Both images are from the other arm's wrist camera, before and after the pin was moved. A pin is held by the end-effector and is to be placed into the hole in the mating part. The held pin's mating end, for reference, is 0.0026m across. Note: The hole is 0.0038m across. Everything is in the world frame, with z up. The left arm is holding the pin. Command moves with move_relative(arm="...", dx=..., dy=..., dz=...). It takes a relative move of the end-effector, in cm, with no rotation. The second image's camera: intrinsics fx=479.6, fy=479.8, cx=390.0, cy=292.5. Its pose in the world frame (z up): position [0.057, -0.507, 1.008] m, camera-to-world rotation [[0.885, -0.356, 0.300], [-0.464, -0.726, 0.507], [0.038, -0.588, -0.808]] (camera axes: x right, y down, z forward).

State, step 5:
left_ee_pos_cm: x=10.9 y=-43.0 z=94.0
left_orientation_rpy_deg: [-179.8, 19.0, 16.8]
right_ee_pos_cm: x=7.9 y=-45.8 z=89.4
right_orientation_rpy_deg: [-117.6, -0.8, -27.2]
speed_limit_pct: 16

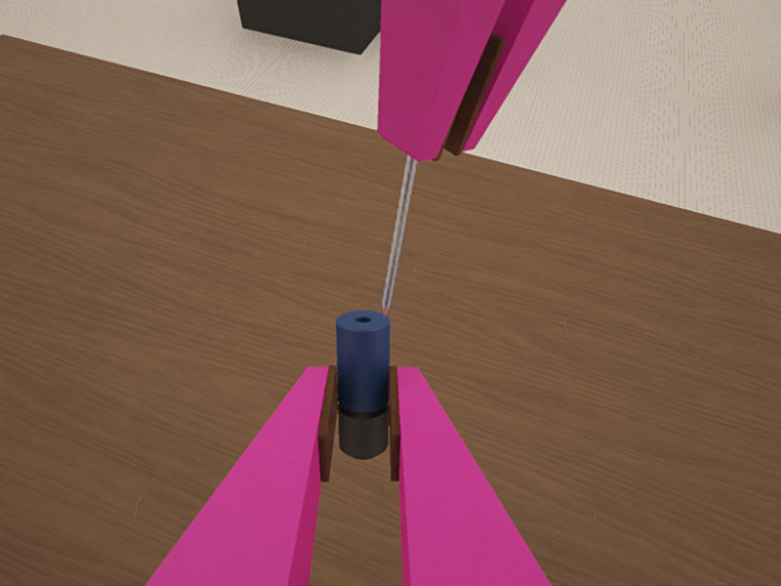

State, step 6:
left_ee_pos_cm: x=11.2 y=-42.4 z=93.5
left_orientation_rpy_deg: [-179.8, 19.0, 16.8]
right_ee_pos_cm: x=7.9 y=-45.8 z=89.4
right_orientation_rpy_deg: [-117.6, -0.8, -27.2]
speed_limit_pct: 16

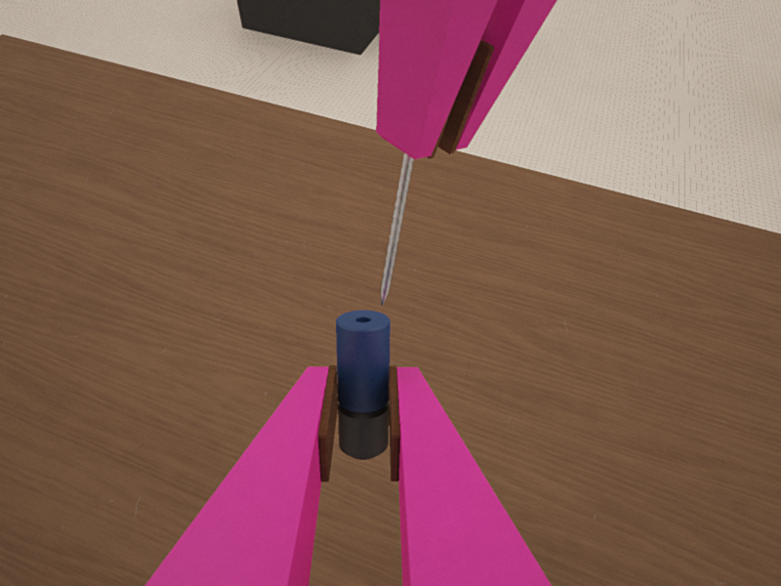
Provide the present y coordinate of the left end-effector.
-42.4 cm
